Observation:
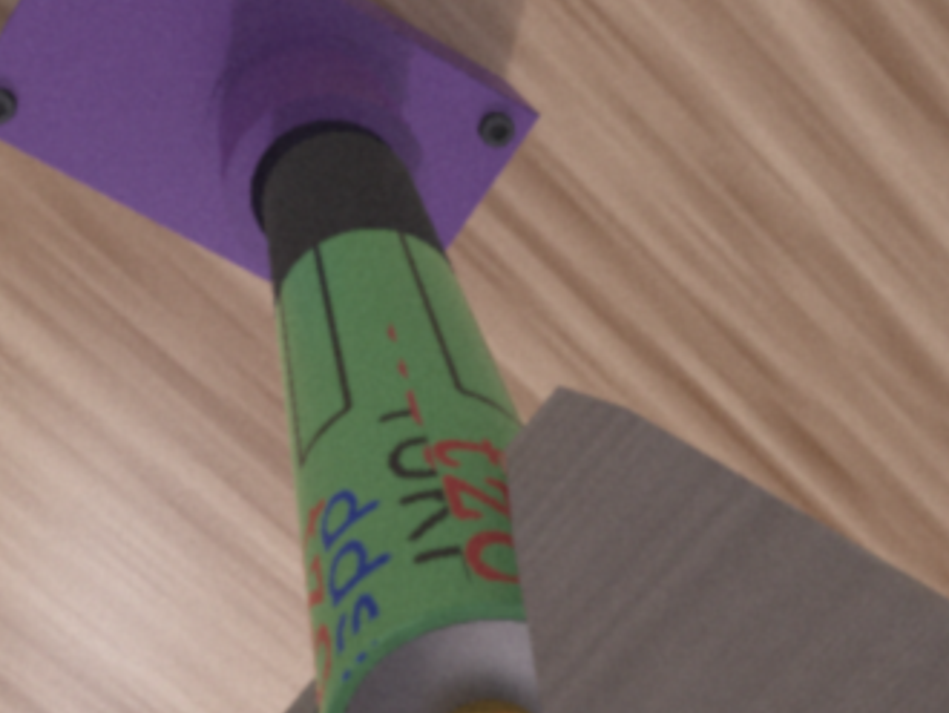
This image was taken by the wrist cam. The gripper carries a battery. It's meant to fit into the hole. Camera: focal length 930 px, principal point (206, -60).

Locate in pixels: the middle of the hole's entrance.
(327, 192)
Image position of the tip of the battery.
(339, 201)
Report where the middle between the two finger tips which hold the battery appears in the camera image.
(436, 564)
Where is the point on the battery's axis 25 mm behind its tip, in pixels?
(369, 312)
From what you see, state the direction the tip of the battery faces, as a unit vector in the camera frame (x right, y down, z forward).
[0.00, -0.22, 0.98]
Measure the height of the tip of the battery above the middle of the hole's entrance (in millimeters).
1.3
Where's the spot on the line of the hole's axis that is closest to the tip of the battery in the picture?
(328, 196)
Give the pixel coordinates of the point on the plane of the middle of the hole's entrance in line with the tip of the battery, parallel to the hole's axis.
(337, 197)
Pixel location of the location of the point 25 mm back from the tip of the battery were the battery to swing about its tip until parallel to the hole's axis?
(376, 308)
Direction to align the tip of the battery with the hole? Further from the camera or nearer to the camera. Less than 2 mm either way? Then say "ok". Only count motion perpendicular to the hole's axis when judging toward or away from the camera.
ok
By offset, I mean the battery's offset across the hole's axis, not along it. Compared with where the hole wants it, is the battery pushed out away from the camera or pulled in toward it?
Pushed out
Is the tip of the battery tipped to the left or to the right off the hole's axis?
right
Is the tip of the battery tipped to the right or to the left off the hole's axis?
right
